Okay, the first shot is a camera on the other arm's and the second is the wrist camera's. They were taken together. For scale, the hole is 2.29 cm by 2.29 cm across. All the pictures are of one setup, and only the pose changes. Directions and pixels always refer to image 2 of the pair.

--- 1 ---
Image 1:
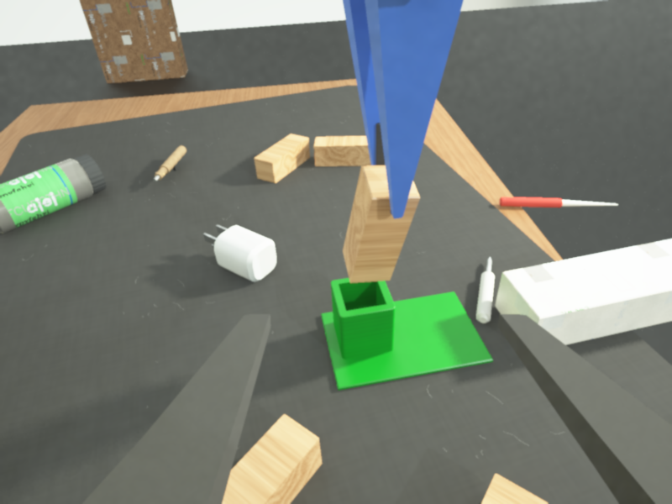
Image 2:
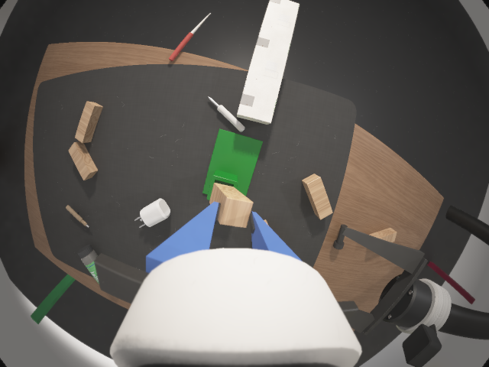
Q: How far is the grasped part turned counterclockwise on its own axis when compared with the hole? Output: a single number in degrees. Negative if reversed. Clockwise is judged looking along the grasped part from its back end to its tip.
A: 0

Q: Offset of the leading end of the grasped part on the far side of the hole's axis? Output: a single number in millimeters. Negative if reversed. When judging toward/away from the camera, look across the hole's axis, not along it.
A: -2.4
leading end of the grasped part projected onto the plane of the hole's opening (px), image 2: [222, 189]
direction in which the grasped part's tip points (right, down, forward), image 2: [-0.31, -0.18, 0.93]

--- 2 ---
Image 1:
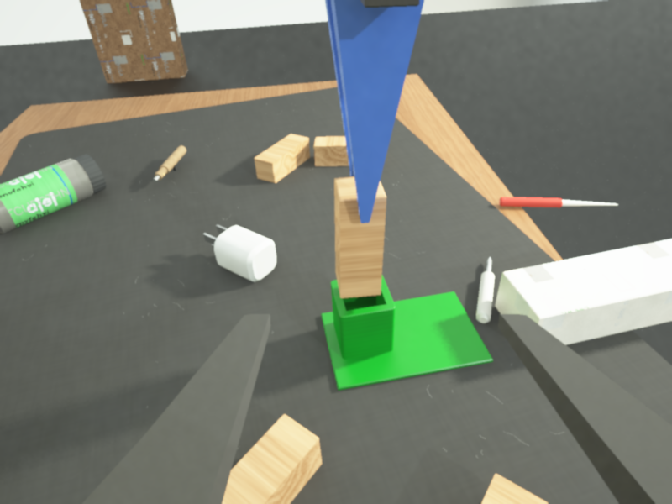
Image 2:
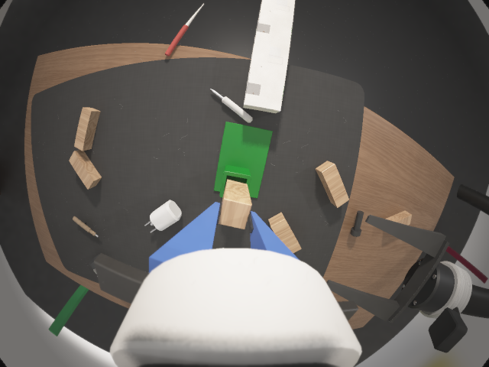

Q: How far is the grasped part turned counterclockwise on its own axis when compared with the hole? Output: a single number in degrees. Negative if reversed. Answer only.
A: -4

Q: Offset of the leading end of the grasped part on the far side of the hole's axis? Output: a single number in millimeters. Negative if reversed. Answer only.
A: 2.4
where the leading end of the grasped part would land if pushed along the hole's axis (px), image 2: [234, 188]
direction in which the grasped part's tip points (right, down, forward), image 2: [-0.05, -0.25, 0.97]

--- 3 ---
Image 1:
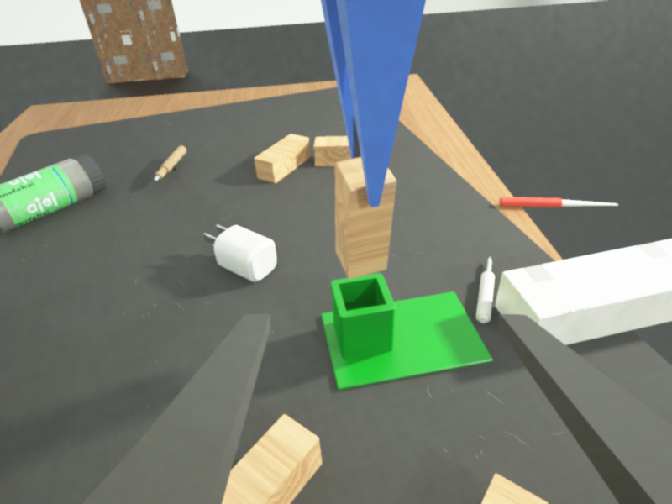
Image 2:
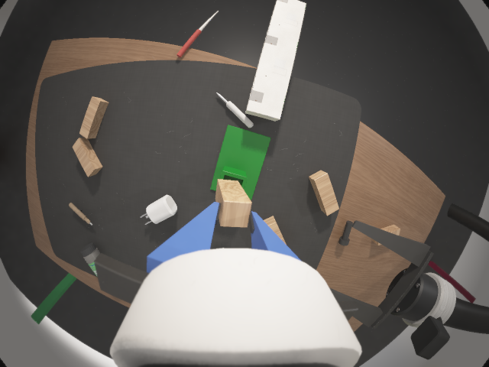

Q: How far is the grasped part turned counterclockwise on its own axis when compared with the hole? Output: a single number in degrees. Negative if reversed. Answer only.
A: 8

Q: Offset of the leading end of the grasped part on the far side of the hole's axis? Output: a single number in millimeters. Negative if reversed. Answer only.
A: -1.5
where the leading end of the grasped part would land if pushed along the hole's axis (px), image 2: [227, 184]
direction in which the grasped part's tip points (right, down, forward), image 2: [-0.21, -0.29, 0.94]

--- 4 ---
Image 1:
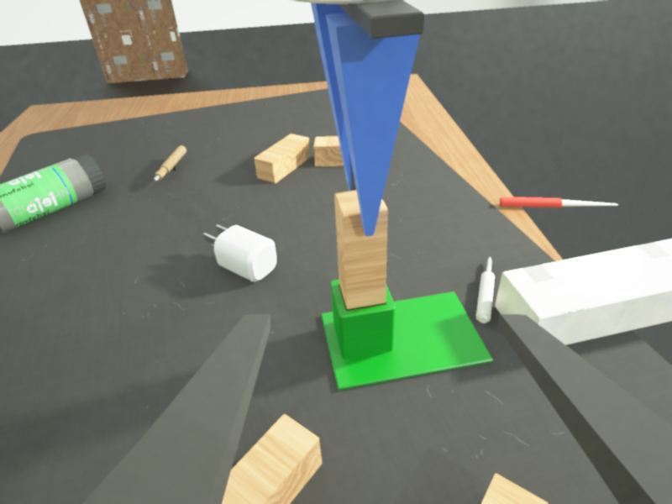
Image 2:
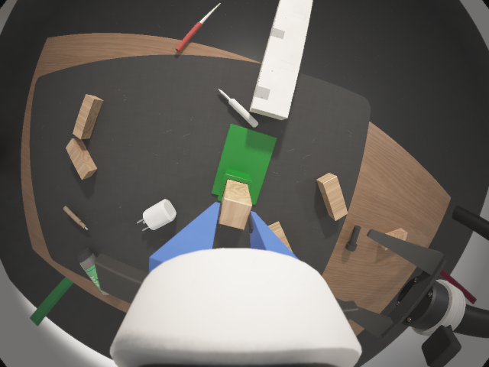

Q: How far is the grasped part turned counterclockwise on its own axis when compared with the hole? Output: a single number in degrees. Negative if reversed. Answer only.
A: 0

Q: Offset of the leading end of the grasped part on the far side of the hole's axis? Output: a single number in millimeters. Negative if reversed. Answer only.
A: 0.0
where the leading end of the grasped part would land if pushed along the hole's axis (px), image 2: [234, 191]
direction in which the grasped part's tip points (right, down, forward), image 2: [-0.05, -0.25, 0.97]
